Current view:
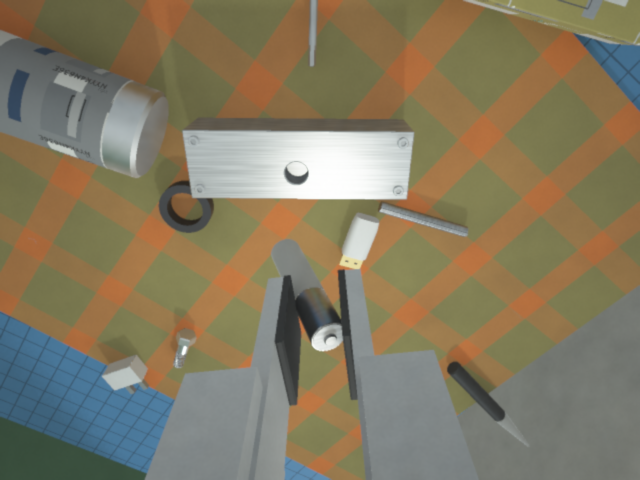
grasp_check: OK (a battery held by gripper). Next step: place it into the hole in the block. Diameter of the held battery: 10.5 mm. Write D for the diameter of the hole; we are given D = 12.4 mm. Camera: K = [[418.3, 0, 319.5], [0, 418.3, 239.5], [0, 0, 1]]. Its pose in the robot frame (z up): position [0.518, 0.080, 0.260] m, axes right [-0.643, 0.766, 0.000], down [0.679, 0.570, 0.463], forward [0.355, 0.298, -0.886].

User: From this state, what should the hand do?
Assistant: Tilt the battery's back end 21° to the left and 2° nearer to the camera, pivoting on its tip. Then guide it straight in.
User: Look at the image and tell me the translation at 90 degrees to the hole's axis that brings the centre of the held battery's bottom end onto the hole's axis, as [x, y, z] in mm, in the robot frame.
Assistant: [-0.1, -0.4, 0.0]
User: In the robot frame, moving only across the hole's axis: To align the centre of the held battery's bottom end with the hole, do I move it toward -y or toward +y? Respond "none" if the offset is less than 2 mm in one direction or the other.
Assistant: none
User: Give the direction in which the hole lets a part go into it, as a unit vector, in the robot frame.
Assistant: [0.00, 0.00, -1.00]
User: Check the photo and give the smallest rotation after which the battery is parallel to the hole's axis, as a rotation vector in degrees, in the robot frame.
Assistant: [19, 9, 0]
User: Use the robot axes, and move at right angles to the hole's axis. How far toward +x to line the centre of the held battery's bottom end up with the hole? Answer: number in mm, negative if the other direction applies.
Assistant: -0.1
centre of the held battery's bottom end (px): [285, 251]
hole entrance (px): [296, 173]
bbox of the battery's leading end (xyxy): [271, 239, 298, 262]
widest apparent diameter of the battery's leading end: 28 px
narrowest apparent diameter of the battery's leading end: 22 px
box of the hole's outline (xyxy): [284, 162, 307, 184]
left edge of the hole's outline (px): [284, 171]
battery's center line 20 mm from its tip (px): [302, 284]
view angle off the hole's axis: 19°
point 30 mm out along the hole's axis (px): [293, 194]
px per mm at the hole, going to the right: 1.9
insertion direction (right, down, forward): [0.00, -0.46, 0.89]
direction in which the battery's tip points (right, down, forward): [-0.34, -0.52, 0.78]
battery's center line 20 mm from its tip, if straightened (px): [280, 282]
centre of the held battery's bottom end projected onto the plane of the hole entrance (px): [296, 174]
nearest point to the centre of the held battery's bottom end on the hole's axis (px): [284, 250]
